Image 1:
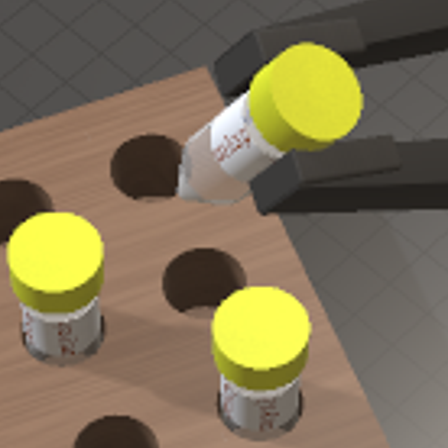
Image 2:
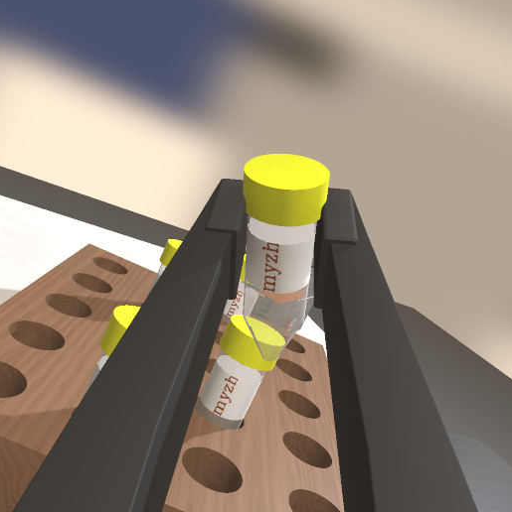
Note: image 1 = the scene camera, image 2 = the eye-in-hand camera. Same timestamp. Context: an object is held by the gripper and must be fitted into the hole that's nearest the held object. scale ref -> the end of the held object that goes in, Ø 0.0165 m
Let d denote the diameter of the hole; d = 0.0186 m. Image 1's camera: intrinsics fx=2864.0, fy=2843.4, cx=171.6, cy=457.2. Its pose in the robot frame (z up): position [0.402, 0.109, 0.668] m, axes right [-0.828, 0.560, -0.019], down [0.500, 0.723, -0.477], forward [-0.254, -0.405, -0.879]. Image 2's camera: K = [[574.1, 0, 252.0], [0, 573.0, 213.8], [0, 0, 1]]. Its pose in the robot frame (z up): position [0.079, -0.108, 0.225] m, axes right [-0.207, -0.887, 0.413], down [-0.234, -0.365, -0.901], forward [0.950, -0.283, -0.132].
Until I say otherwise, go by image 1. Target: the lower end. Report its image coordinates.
(186, 191)
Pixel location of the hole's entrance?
(204, 283)
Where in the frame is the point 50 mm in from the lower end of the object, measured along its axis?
(299, 104)
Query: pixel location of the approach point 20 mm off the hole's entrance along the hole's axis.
(203, 233)
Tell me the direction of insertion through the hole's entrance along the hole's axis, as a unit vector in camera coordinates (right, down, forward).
[0.02, 0.48, 0.88]
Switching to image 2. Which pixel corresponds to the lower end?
(269, 356)
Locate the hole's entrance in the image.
(212, 468)
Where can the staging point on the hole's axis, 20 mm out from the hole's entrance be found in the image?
(241, 408)
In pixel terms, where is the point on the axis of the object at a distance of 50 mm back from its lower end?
(284, 197)
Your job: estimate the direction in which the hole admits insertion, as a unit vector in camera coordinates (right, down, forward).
[-0.41, 0.90, 0.13]
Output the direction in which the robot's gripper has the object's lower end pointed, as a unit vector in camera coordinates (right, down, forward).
[-0.06, 0.87, 0.48]
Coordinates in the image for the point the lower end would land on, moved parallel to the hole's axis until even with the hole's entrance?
(217, 464)
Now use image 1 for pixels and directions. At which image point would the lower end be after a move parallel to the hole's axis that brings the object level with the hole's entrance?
(188, 282)
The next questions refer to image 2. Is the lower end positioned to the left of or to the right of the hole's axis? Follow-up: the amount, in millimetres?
Right, 1 mm
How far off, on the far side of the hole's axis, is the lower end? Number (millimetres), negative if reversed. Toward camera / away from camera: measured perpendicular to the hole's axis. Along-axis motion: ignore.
3
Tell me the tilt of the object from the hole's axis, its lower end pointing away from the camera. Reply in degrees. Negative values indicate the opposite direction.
25.1
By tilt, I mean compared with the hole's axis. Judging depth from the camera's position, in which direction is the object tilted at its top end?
Toward the camera's position
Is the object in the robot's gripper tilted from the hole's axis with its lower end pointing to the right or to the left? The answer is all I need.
Right
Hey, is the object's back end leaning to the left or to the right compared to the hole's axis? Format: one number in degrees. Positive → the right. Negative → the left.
-15.2
